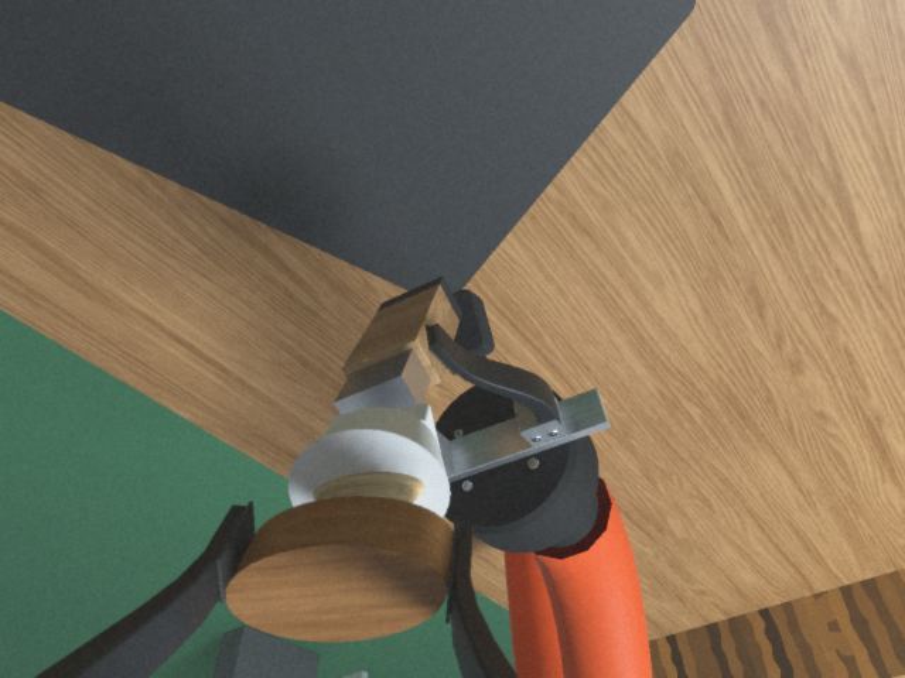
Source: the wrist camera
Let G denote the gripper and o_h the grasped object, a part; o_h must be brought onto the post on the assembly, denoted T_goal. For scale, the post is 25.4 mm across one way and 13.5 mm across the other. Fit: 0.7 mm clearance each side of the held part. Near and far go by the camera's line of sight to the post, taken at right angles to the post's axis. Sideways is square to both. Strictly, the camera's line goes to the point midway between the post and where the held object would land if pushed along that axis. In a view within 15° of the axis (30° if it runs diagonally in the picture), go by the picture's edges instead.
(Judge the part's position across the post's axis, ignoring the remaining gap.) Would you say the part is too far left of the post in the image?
No
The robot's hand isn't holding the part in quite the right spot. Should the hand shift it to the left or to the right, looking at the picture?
It should shift it to the left.
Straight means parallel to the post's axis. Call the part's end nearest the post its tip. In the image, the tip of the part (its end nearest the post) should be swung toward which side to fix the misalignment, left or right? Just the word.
right
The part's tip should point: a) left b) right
b
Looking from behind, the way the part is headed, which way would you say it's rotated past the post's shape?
Clockwise.
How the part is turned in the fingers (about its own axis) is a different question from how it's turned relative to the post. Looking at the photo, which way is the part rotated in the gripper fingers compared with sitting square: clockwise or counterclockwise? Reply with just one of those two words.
counterclockwise
